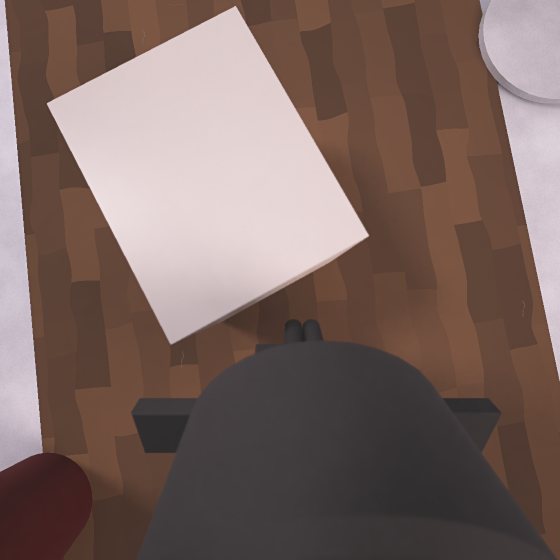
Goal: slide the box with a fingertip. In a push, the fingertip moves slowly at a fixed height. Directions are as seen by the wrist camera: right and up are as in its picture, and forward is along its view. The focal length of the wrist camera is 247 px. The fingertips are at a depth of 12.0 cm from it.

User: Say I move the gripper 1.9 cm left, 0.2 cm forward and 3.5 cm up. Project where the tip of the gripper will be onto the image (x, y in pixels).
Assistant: [262, 265]

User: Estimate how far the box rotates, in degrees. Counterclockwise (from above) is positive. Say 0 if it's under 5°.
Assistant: 0
